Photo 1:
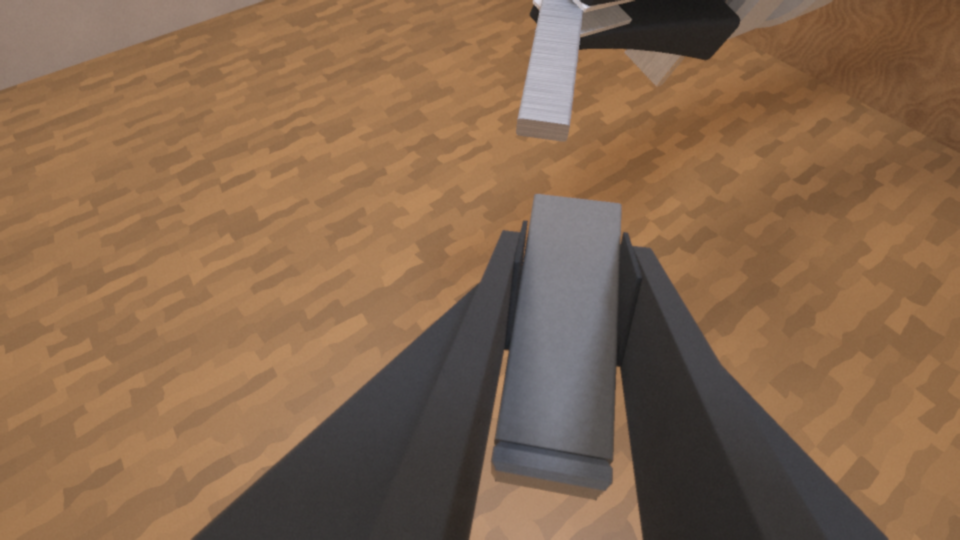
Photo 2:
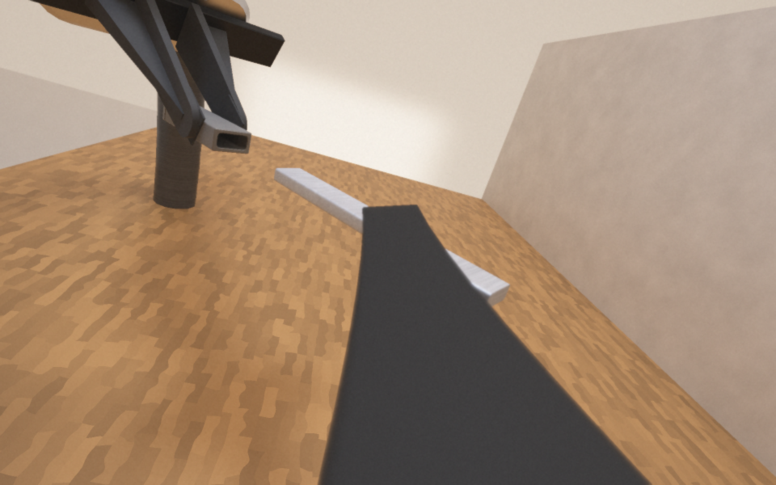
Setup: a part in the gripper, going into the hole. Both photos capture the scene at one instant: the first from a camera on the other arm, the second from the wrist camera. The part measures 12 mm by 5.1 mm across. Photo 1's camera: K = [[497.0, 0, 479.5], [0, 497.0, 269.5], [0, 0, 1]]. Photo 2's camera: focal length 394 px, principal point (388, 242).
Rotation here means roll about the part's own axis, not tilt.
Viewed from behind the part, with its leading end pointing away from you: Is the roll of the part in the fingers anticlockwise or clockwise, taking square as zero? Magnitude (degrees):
Clockwise, 19°
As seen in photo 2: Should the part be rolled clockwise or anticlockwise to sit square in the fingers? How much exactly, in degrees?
Anticlockwise, 19°
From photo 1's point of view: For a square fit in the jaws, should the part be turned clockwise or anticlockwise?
Clockwise
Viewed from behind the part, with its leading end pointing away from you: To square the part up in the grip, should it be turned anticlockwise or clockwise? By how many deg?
Anticlockwise, 19°
